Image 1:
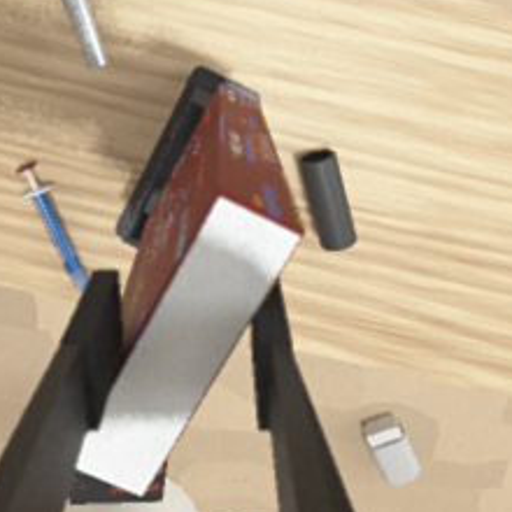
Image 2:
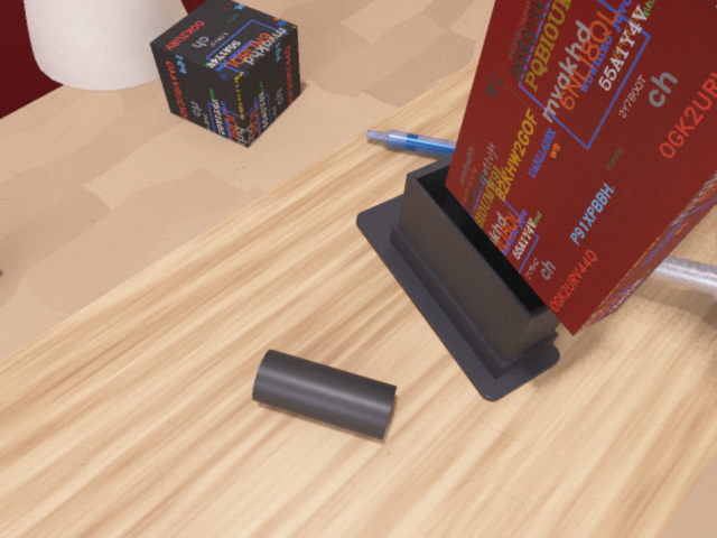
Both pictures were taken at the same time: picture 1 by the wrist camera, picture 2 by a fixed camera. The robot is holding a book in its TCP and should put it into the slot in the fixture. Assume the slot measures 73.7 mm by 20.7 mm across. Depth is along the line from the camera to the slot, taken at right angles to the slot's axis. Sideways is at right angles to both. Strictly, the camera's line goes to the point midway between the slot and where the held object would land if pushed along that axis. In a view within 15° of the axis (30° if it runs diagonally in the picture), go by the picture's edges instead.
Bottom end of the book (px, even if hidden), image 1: (201, 163)
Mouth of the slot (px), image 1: (180, 185)
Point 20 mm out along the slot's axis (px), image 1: (176, 202)
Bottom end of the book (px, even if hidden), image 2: (523, 245)
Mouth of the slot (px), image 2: (490, 227)
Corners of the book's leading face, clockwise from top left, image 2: (447, 187), (483, 172), (611, 313), (572, 335)
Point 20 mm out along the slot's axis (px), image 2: (504, 193)
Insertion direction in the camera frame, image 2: [-0.05, 0.55, 0.83]
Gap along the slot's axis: 11.4 mm
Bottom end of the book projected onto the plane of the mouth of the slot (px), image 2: (514, 263)
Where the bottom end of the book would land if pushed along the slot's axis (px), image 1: (202, 155)
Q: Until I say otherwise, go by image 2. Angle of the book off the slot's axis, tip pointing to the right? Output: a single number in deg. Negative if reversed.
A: 0
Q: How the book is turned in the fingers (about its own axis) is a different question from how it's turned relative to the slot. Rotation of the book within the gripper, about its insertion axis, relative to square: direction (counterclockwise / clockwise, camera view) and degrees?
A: clockwise, 28°
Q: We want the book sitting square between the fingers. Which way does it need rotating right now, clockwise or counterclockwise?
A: It needs rotating counterclockwise, by 28°.
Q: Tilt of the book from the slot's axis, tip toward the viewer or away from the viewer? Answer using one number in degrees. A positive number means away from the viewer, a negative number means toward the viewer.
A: 0
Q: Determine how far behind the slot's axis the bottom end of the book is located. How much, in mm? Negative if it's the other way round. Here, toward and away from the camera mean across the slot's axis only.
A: -12.1
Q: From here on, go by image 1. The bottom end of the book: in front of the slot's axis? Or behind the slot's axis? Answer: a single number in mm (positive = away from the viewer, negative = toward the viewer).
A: -16.6
